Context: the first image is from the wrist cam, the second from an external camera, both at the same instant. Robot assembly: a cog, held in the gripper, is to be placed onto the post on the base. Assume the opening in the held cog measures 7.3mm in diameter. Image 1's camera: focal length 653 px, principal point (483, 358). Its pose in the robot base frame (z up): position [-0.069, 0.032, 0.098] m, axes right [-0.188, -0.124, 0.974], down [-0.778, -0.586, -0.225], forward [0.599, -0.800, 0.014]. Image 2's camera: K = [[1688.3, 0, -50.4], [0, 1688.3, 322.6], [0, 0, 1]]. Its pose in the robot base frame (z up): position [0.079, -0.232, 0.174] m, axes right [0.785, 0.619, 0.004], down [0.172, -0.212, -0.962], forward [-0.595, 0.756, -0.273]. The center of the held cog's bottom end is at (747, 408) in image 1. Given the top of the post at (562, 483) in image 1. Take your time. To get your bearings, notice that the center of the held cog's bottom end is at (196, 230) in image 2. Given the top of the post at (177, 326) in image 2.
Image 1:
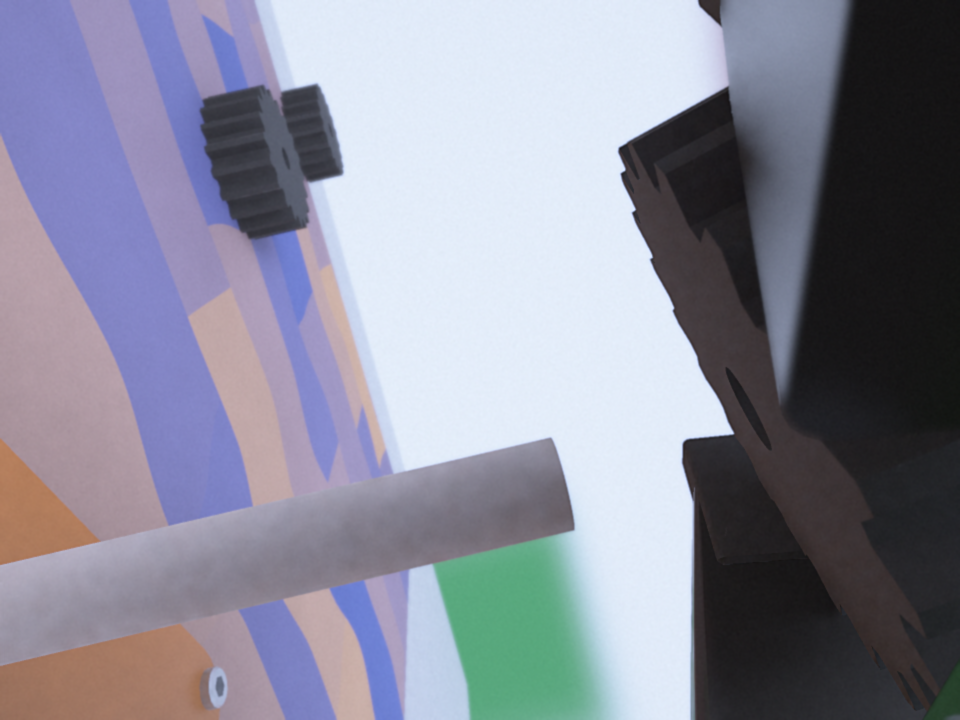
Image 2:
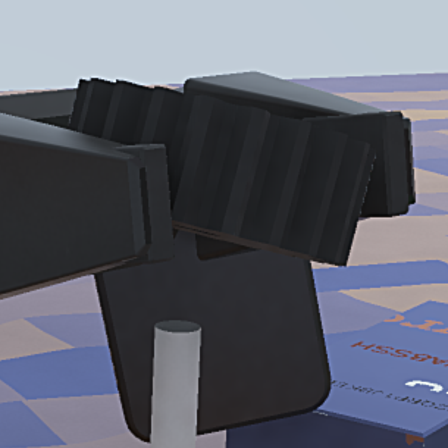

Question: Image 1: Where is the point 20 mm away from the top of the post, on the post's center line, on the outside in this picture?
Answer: (821, 422)
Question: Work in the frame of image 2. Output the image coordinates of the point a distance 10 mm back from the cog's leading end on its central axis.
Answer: (213, 165)
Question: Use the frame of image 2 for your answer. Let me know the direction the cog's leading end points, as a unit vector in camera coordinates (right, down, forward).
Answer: [-0.24, 0.97, 0.06]
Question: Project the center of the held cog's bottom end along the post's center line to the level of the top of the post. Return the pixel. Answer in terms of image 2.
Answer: (191, 330)
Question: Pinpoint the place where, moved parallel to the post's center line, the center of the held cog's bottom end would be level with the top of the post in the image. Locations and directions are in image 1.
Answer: (552, 454)
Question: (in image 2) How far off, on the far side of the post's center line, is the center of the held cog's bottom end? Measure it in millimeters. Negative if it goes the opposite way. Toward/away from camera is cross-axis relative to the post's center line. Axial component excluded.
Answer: -2.1
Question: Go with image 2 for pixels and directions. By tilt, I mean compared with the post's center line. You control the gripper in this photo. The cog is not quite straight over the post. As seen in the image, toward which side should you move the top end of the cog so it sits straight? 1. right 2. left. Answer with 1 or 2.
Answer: 2
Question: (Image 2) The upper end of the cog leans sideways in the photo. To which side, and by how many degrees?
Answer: Right, 12°
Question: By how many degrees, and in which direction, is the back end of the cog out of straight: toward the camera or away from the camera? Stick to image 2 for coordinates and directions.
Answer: 14°, away from the camera
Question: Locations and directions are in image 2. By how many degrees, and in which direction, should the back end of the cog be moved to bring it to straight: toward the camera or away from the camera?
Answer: 14°, toward the camera
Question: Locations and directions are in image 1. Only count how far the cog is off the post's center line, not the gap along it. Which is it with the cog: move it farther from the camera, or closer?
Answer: Move it closer to the camera, 2.0 mm.
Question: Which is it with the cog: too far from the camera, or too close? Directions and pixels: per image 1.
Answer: Too far from the camera, 2.0 mm.
